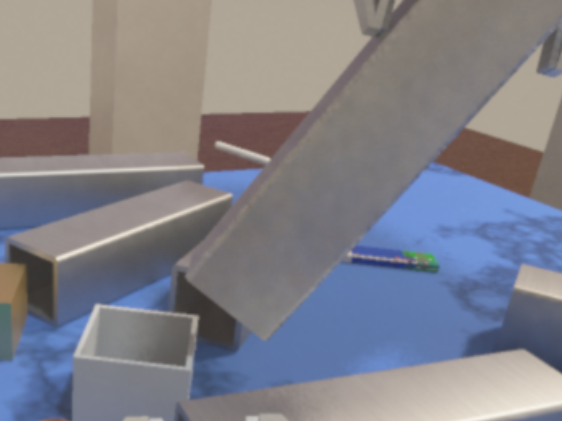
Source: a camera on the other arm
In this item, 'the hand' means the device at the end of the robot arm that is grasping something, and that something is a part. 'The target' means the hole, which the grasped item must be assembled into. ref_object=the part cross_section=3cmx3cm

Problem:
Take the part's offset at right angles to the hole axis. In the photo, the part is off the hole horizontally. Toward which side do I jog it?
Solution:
The left side
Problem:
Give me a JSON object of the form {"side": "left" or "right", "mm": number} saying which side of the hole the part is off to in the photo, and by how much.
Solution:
{"side": "right", "mm": 26.0}
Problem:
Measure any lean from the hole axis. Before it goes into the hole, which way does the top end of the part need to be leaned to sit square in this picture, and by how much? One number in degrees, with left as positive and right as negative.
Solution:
33°
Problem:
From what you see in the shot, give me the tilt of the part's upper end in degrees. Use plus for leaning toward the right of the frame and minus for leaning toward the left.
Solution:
33°
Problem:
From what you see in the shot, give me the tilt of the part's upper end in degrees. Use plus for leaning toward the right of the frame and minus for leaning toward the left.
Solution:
33°
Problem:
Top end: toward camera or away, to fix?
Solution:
toward
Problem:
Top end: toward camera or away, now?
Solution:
away
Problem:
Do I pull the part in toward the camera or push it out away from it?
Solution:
Push it out away from the camera, 2.9 mm.
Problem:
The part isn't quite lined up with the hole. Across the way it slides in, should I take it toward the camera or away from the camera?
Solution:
away
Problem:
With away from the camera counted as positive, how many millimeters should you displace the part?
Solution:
2.9 mm
